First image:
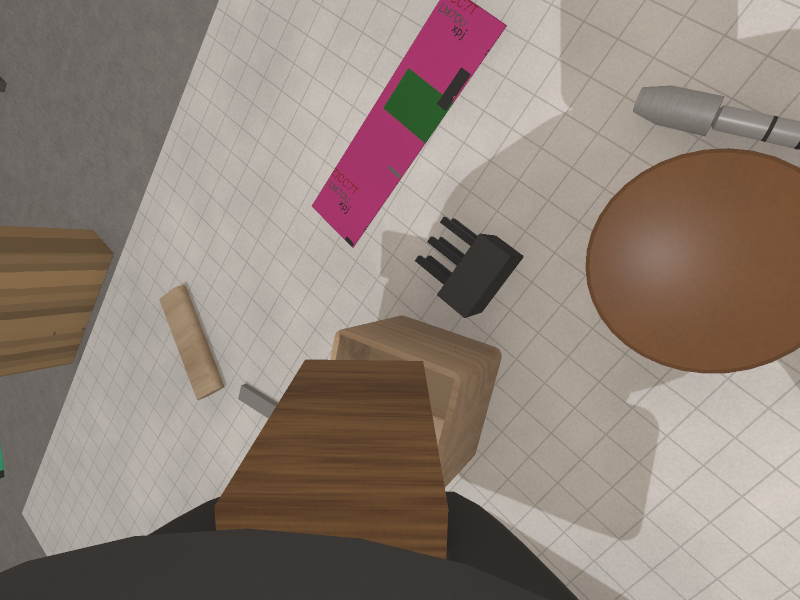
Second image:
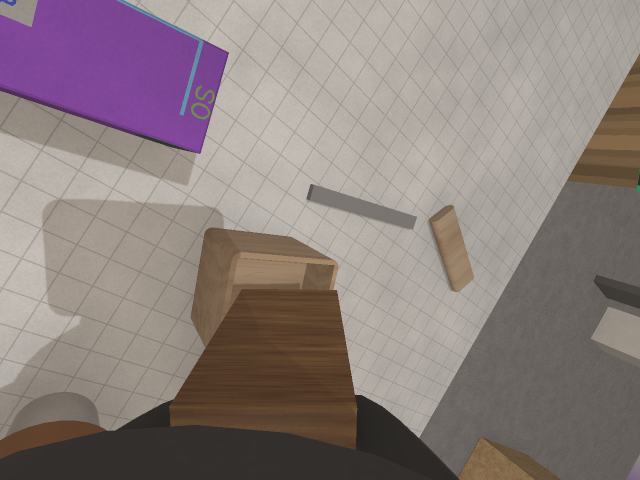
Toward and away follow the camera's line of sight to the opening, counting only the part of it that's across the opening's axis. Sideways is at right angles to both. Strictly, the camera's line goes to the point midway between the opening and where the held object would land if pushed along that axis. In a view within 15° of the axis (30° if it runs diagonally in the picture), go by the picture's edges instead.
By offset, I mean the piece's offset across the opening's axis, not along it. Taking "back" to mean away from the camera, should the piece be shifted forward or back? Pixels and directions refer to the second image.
forward
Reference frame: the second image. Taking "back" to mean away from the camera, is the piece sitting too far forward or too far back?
too far back
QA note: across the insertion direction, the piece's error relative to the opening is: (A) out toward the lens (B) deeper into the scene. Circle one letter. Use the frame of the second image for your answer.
B
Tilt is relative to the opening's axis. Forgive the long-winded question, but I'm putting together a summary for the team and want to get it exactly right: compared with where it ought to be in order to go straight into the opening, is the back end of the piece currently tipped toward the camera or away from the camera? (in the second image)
Toward
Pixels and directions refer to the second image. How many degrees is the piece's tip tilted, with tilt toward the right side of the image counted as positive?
19°
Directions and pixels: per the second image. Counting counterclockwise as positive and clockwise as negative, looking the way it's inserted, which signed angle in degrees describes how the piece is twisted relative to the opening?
11°
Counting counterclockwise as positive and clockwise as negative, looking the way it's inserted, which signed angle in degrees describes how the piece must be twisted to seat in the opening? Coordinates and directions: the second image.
-11°
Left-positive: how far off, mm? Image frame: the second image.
3 mm
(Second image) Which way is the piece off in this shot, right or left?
It's off to the left.
